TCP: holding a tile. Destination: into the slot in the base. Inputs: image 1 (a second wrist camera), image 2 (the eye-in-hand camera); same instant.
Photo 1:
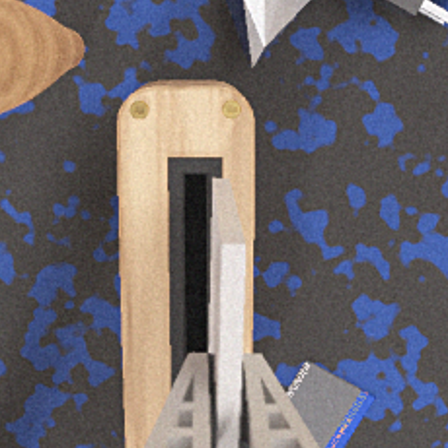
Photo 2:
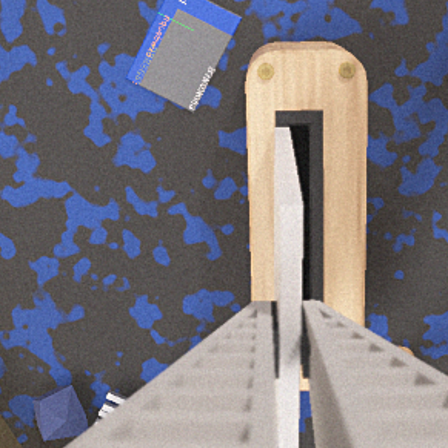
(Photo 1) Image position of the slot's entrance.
(195, 297)

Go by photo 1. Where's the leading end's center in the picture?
(218, 298)

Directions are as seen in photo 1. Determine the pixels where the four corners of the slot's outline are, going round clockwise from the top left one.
(184, 174), (206, 173), (207, 412), (186, 412)

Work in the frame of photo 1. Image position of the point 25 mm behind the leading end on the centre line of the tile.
(220, 327)

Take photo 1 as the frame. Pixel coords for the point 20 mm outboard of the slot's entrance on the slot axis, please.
(196, 319)

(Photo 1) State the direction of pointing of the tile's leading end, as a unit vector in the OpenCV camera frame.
[0.00, -0.33, 0.94]

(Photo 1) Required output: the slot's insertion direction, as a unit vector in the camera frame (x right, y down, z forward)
[0.00, -0.33, 0.94]

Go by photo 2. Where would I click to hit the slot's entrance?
(300, 233)

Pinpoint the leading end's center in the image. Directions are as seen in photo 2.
(281, 232)

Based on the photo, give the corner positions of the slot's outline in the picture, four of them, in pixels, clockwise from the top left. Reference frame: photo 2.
(289, 125), (309, 125), (310, 332), (292, 332)

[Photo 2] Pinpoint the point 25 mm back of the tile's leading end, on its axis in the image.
(283, 263)

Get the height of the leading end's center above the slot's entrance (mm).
0.1

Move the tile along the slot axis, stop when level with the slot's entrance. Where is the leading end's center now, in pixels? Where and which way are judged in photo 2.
(281, 232)

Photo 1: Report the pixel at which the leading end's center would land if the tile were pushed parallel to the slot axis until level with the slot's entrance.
(218, 297)

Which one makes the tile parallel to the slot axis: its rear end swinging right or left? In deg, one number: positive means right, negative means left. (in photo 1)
0

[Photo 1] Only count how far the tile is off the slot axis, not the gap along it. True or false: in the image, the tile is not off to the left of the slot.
True

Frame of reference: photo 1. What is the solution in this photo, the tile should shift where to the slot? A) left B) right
A

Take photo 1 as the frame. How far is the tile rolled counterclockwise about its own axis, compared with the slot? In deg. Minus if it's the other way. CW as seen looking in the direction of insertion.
-1

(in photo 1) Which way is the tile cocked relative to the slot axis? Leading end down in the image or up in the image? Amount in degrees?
0°
